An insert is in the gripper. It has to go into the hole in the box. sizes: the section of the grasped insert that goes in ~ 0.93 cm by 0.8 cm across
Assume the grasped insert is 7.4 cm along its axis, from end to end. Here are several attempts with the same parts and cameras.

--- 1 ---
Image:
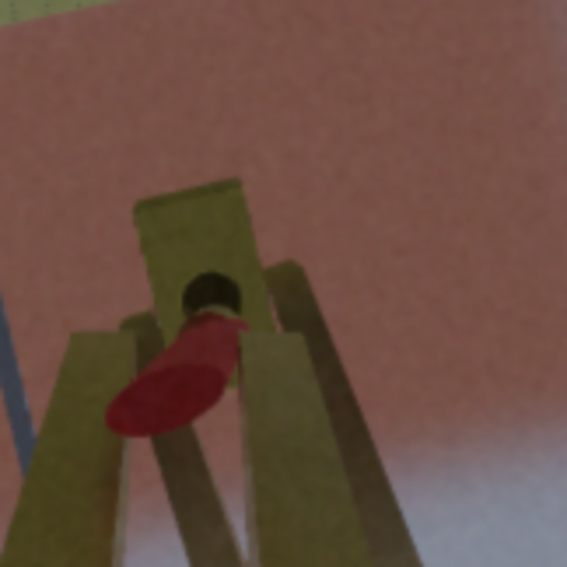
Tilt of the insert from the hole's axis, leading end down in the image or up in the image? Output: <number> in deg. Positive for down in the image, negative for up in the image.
+6
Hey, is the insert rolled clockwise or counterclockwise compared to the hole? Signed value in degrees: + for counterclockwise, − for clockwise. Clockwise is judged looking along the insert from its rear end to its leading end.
+9
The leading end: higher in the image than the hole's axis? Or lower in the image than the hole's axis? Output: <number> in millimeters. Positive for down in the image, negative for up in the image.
+0.2
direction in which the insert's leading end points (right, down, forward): [0.06, -0.06, 1.00]

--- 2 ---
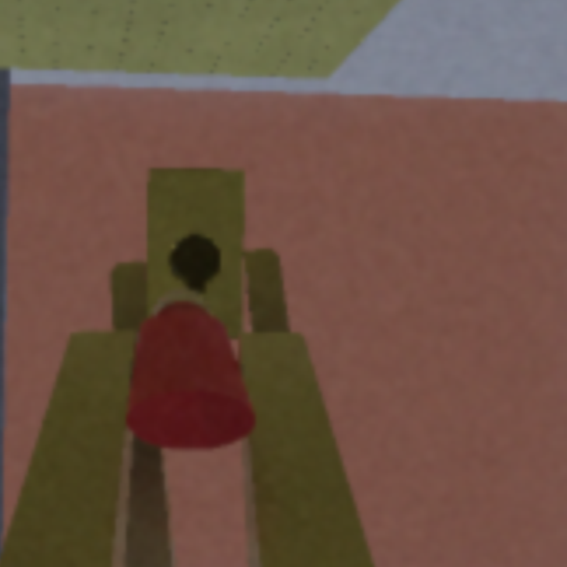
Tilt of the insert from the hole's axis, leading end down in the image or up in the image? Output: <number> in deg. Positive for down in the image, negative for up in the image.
-2
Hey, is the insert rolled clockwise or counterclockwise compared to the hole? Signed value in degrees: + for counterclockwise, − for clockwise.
0
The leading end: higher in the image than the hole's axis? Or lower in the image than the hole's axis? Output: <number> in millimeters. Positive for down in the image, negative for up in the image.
+4.9
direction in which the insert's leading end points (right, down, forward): [-0.03, -0.11, 0.99]

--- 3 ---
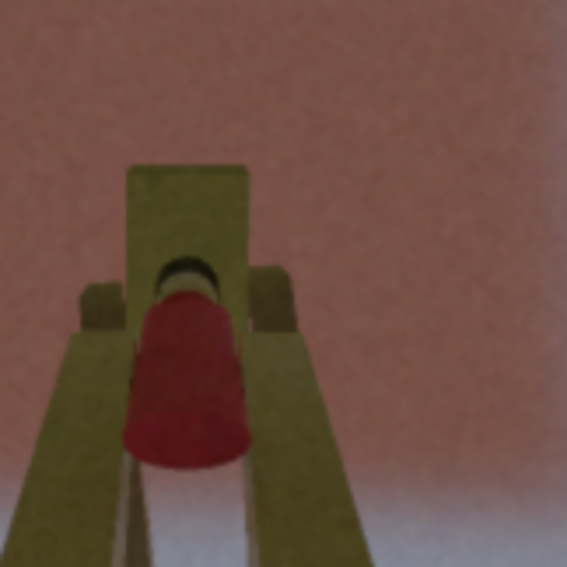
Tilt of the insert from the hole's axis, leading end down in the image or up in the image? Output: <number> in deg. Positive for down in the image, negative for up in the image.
0
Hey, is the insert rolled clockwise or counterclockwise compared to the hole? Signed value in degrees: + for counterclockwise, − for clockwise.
0
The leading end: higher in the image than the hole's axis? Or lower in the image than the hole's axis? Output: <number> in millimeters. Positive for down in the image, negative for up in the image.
0.0
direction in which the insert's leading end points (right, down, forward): [-0.01, -0.17, 0.99]

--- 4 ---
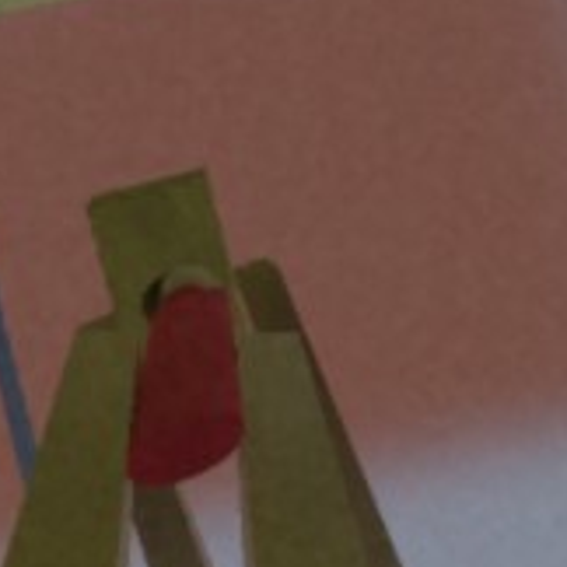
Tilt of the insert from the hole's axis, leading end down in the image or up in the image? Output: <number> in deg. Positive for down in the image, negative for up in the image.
-1
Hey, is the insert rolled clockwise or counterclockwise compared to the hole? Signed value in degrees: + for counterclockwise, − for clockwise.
+11
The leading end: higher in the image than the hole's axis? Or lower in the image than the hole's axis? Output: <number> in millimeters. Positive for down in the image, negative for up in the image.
-2.7
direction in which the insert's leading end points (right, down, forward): [0.00, -0.19, 0.98]

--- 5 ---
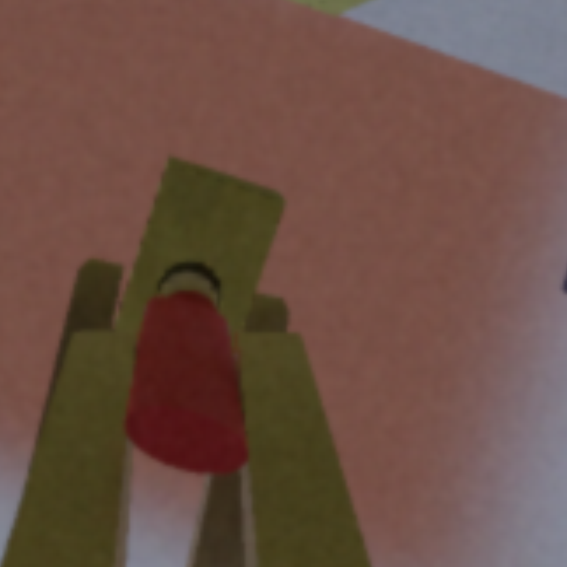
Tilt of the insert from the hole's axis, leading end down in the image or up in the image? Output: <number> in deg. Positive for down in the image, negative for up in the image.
0
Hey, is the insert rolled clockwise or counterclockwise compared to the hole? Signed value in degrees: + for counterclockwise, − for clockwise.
0
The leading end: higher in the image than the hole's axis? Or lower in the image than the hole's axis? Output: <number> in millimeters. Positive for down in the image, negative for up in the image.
-0.3
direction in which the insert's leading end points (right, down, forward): [-0.01, -0.17, 0.99]

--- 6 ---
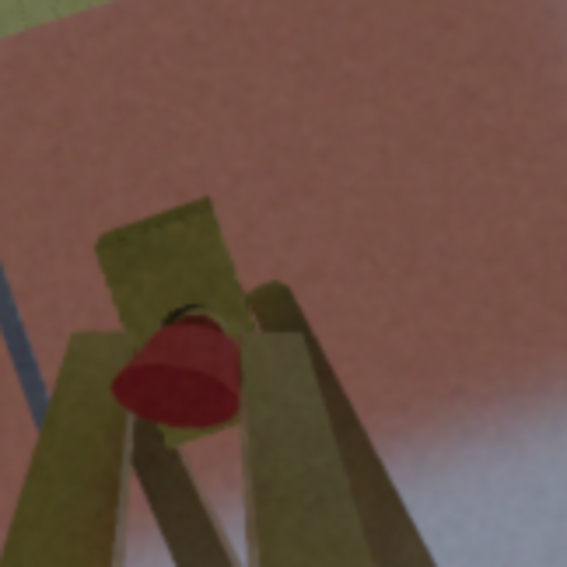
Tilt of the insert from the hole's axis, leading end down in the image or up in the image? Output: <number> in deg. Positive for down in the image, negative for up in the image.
+7
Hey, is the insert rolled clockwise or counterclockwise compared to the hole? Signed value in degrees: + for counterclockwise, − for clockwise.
-30
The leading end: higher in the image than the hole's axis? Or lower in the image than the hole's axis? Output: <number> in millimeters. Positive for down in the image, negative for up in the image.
-1.4
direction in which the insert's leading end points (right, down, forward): [0.02, -0.05, 1.00]

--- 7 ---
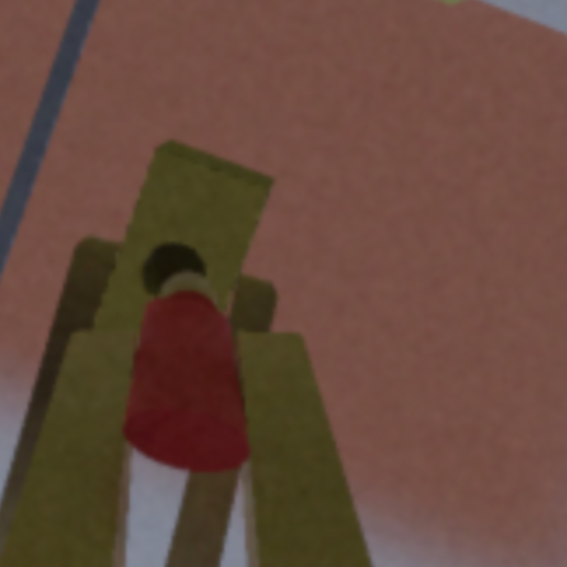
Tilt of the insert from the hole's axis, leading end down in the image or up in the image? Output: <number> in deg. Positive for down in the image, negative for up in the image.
+1
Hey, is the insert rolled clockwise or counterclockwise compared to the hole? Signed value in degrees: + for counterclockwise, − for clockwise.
+7
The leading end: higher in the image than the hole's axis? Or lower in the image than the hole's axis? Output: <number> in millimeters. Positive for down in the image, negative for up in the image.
+1.3
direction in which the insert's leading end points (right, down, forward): [-0.01, -0.17, 0.99]

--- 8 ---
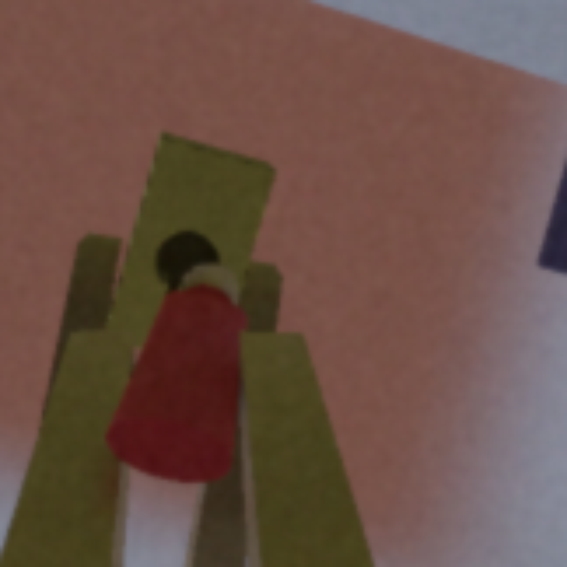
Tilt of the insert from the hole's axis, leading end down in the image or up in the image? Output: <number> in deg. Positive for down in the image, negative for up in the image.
-1
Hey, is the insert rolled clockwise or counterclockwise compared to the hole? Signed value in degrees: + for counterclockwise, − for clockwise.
+2
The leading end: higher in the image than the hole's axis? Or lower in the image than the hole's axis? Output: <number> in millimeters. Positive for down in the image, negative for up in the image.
+1.7
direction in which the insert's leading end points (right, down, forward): [0.05, -0.19, 0.98]
